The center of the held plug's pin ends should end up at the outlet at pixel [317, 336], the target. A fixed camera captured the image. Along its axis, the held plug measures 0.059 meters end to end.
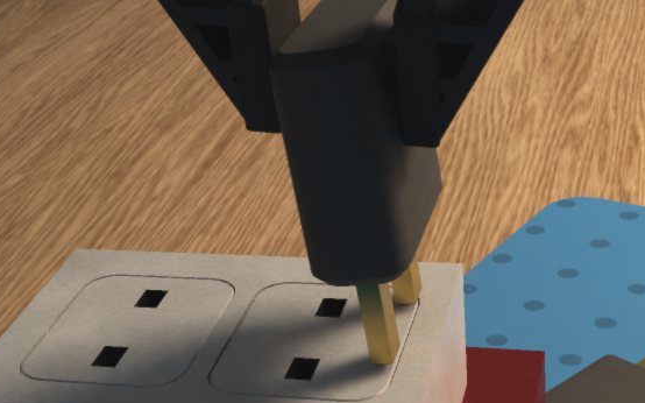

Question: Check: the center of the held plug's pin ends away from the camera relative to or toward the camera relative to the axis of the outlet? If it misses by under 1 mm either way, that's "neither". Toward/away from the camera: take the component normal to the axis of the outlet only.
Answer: neither
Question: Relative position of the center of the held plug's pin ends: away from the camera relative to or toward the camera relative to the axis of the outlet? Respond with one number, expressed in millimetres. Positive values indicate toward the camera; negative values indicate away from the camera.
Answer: -1
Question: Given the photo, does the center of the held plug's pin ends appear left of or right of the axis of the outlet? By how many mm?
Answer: 15 mm right
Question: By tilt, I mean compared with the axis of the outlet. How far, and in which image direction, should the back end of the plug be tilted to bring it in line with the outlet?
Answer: 6° to the right
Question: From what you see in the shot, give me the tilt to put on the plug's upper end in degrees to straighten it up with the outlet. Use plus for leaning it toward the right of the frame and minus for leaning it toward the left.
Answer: 6°
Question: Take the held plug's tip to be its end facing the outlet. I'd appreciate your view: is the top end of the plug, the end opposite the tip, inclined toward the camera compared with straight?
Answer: No
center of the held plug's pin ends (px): (398, 326)
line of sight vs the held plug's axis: 62°
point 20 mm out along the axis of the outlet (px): (307, 239)
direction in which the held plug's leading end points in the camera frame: [0.20, 0.89, 0.41]
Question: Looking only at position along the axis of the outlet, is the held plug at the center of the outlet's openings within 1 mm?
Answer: yes
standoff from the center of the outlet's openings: 1 mm
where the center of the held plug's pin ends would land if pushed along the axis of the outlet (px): (398, 328)
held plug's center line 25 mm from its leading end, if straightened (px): (390, 202)
